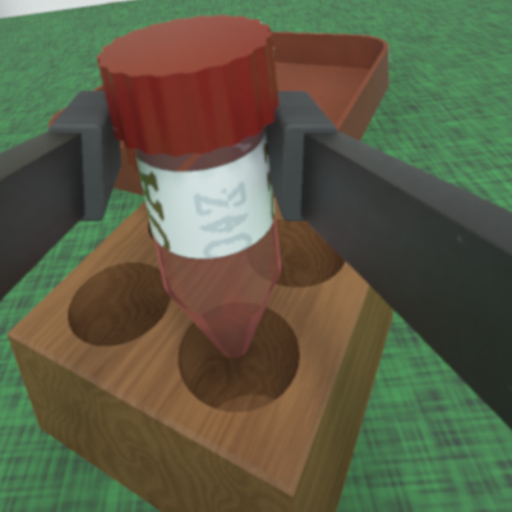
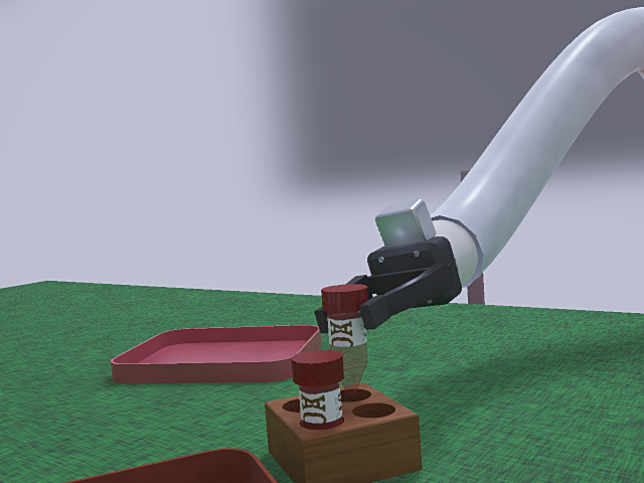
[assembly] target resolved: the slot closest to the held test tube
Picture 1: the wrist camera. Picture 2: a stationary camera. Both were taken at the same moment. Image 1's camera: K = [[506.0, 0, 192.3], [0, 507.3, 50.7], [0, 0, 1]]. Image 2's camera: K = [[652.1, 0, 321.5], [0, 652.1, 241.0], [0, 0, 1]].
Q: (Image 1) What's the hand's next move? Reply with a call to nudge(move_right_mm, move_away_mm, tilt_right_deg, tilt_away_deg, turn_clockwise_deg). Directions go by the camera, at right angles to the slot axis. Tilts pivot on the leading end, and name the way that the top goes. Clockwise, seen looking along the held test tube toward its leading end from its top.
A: nudge(0.7, -0.6, 0, 0, 0)
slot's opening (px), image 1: (238, 351)
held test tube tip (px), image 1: (234, 345)
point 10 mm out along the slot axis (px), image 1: (233, 319)
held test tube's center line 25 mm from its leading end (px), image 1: (220, 262)
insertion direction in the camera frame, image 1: [0.15, 0.93, 0.32]
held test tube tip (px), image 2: (351, 393)
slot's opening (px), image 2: (351, 395)
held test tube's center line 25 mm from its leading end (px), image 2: (349, 359)
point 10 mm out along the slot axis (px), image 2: (350, 381)
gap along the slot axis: 1.2 mm
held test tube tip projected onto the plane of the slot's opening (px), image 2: (351, 395)
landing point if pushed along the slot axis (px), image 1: (234, 349)
